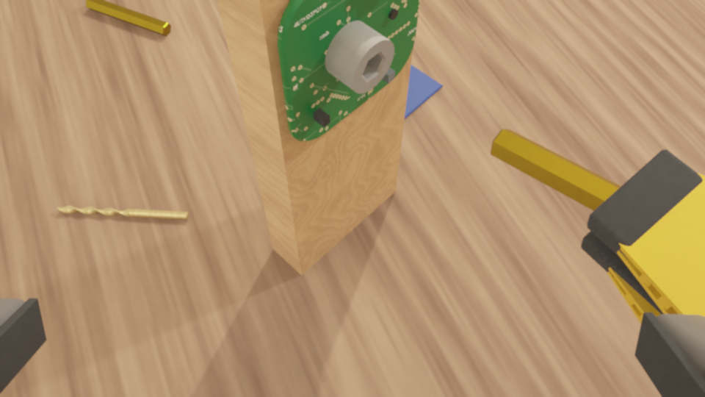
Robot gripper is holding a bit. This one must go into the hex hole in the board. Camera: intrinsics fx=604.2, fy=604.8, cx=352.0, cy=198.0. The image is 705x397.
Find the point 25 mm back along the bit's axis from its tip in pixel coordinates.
(597, 193)
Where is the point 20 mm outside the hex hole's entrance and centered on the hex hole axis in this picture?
(433, 109)
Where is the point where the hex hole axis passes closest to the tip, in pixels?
(493, 151)
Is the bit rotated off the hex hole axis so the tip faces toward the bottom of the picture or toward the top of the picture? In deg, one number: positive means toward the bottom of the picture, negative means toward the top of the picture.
6
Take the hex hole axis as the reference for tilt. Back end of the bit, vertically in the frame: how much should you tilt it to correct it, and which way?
6°, down
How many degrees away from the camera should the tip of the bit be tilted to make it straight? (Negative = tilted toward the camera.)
-8°
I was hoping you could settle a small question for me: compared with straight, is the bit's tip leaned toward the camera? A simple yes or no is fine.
No
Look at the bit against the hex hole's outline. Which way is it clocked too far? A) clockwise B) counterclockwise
B
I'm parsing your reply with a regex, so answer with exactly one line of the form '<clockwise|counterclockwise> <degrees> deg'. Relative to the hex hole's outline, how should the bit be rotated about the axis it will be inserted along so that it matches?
clockwise 20 deg
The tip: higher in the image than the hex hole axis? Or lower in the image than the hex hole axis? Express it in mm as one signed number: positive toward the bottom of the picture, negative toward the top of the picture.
-2.6
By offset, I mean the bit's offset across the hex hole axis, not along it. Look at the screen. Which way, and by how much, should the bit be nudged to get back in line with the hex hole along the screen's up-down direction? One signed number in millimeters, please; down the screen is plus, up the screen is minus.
+2.6 mm
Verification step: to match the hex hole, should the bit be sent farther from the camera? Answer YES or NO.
YES
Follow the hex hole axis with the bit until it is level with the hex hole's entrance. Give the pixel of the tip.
(376, 56)
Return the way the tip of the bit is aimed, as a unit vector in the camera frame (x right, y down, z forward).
[-0.70, -0.49, 0.52]
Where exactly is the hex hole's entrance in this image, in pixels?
(373, 67)
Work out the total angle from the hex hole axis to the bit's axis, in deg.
10°
